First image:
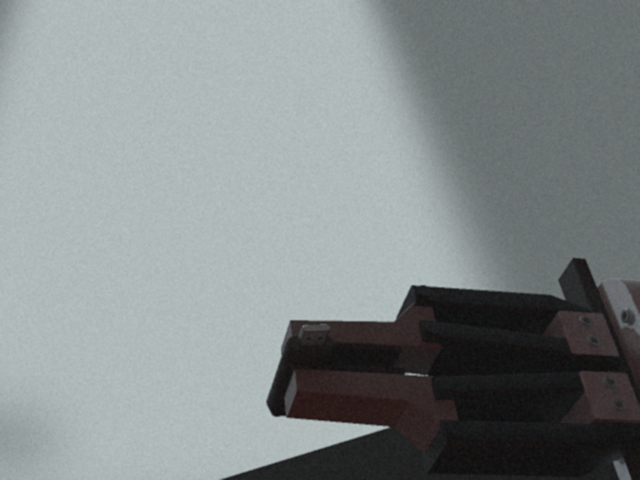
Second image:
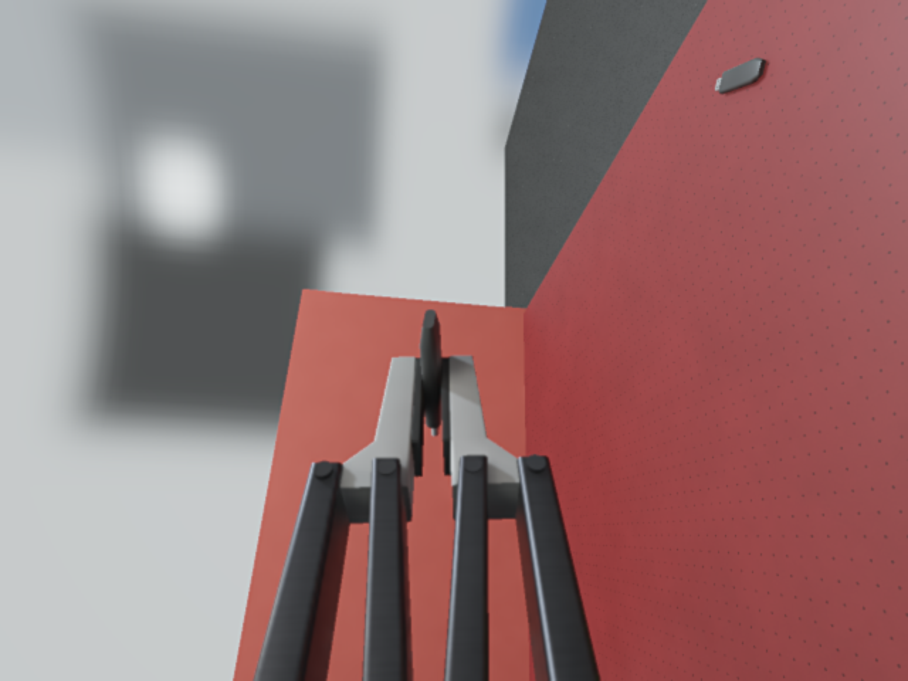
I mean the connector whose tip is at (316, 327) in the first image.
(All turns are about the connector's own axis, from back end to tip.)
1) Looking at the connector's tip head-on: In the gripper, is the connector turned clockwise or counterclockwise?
Counterclockwise
